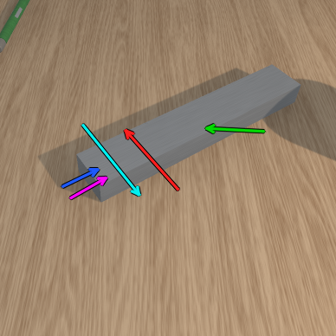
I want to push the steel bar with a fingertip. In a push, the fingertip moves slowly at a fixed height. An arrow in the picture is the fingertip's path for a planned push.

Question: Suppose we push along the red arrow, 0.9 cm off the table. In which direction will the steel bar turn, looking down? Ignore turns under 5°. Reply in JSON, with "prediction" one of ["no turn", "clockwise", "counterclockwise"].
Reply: {"prediction": "clockwise"}
